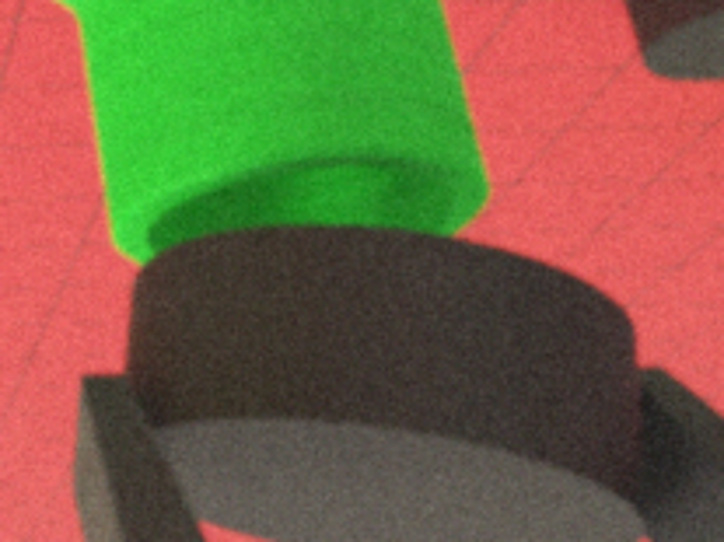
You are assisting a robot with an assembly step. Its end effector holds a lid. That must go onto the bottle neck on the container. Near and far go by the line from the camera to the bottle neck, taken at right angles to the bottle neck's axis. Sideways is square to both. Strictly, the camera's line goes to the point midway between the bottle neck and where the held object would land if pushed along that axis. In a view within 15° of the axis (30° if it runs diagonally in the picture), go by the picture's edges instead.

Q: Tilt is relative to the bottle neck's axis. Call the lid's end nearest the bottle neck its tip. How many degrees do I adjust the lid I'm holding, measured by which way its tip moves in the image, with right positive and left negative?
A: -13°
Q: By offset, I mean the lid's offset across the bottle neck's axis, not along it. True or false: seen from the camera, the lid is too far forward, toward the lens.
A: True
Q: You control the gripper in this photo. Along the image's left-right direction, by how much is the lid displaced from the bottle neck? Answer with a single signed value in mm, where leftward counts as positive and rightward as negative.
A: -3.7 mm
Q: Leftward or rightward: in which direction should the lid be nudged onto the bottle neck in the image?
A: Leftward
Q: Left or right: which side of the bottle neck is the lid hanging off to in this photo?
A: right
